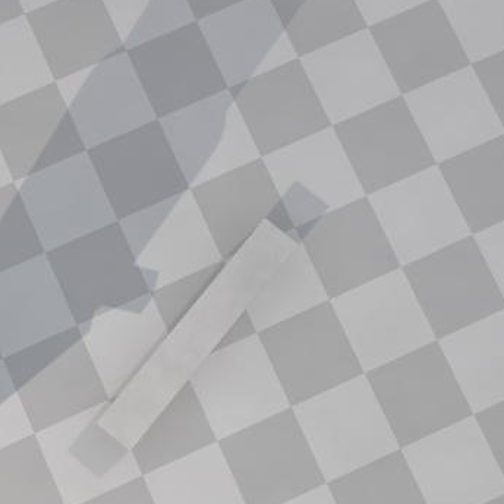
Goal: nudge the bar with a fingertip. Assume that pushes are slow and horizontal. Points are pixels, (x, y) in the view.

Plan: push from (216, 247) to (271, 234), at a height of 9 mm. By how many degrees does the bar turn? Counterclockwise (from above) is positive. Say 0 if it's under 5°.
-11

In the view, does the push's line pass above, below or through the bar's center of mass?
Above it
